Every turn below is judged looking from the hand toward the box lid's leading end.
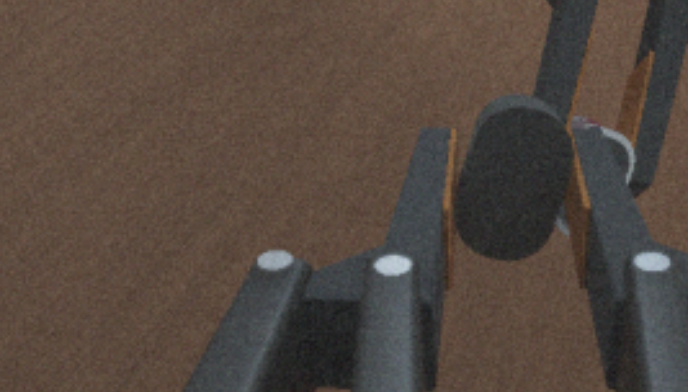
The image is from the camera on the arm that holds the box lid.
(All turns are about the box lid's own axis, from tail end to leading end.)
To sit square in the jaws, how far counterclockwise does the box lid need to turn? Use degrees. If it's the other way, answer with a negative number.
+16.3
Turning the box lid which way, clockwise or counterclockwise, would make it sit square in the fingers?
Counterclockwise
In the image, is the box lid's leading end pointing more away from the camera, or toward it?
Away
